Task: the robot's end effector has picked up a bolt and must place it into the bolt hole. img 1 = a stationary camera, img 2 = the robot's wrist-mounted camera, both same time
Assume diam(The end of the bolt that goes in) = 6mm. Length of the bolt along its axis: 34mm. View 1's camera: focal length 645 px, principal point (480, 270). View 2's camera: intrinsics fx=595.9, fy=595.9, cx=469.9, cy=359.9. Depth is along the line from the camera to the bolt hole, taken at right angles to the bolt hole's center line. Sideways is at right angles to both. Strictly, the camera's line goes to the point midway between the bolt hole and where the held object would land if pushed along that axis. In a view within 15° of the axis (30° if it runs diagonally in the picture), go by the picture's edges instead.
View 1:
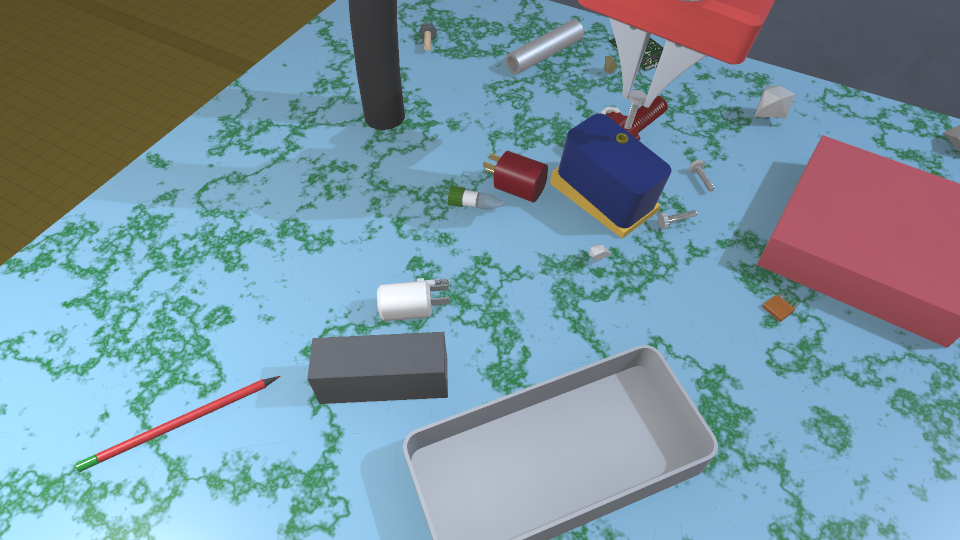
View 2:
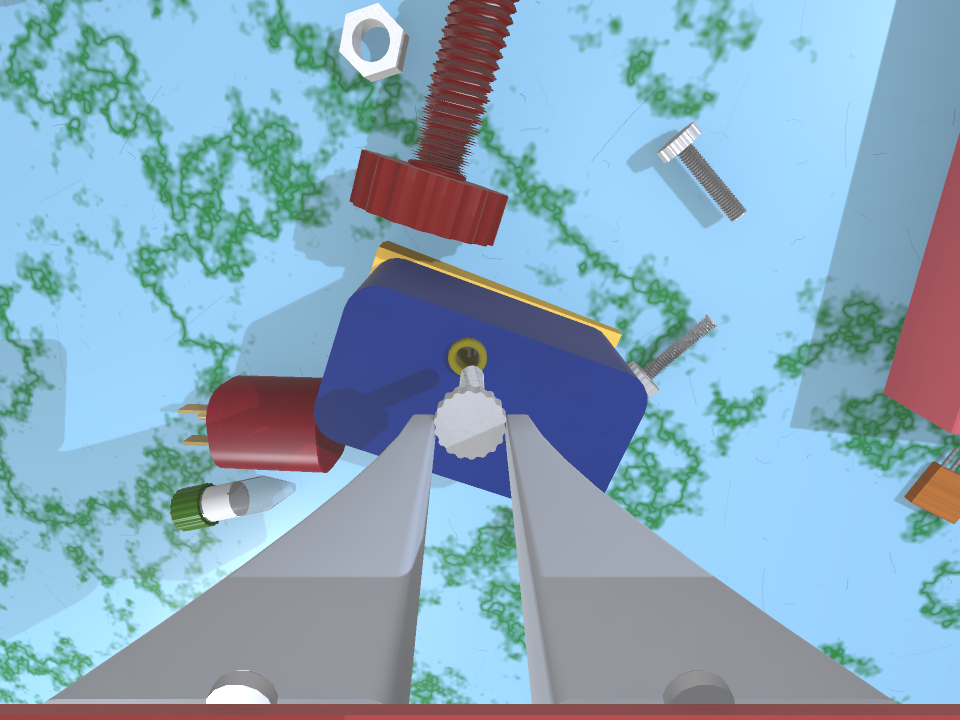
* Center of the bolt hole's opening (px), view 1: (622, 137)
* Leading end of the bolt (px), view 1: (627, 126)
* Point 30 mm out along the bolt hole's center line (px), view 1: (631, 111)
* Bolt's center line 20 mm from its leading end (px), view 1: (633, 108)
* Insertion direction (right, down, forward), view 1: [-0.06, 0.53, 0.85]
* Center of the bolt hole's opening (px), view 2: (467, 358)
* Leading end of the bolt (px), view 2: (472, 376)
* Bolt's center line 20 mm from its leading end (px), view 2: (471, 402)
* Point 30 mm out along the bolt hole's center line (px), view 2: (466, 400)
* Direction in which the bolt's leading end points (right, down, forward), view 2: [0.01, -0.26, 0.96]
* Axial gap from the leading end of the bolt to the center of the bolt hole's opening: 13.4 mm
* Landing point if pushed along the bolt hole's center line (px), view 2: (472, 359)
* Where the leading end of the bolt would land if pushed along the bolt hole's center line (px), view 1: (623, 138)
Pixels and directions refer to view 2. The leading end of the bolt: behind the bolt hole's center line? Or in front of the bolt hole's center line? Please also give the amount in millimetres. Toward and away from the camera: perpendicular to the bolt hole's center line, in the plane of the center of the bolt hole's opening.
0.2 mm behind
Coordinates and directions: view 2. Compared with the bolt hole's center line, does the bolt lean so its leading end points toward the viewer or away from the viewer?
Away
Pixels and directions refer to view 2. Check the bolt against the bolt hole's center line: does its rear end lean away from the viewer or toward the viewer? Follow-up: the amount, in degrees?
3° toward
